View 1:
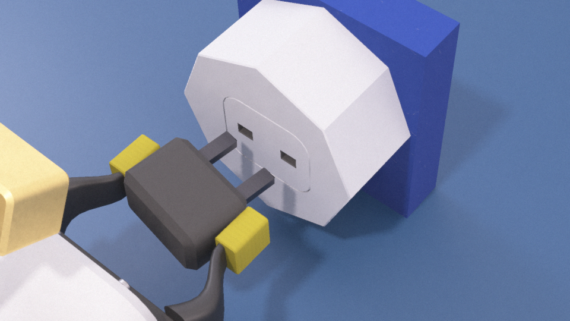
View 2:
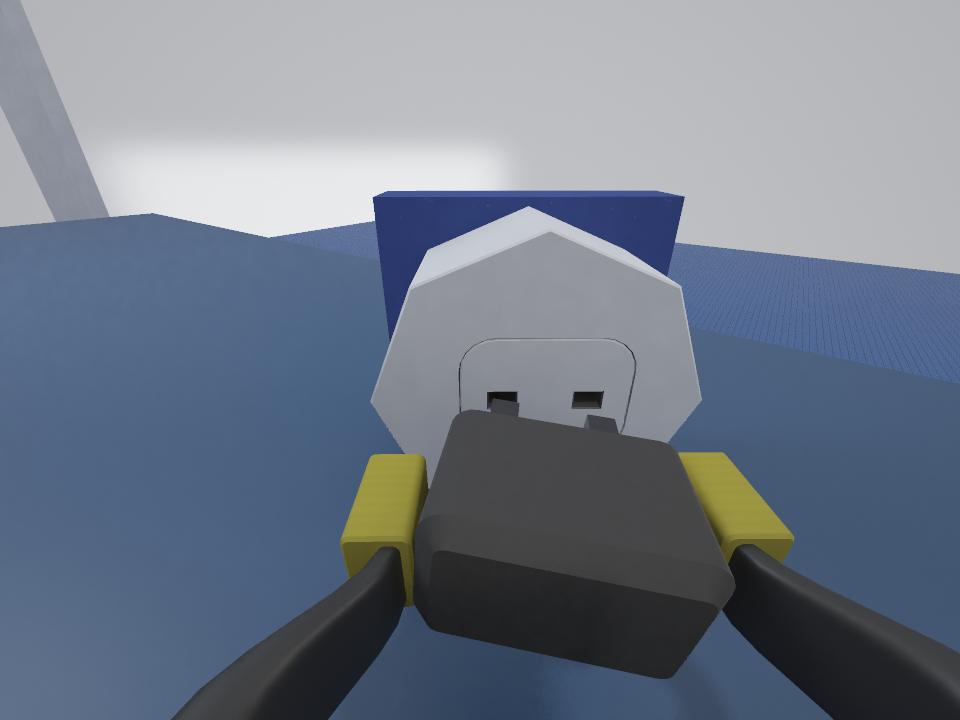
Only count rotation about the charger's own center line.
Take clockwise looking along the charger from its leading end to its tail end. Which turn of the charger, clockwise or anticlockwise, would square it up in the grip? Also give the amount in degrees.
Clockwise, 6°

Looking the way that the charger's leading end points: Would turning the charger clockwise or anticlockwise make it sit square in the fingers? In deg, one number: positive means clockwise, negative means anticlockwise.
-6

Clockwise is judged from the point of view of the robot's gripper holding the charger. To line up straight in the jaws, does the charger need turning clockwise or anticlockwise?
Anticlockwise

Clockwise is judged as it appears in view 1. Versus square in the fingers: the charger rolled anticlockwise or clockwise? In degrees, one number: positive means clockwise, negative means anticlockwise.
6

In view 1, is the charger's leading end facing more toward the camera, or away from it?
Away
